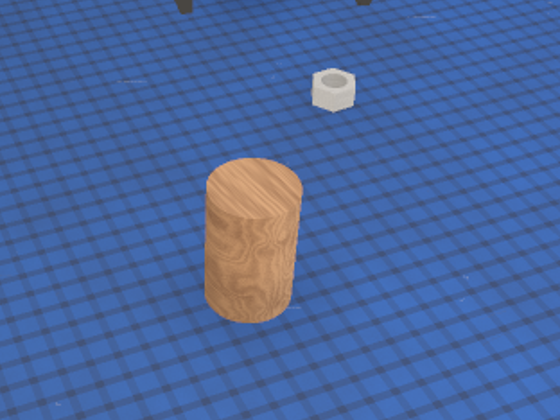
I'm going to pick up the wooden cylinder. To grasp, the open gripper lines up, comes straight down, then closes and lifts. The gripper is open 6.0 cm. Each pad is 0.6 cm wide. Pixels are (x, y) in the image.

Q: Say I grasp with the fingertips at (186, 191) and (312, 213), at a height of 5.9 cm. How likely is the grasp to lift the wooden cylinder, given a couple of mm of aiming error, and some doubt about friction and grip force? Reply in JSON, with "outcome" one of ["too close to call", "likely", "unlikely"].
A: {"outcome": "likely"}
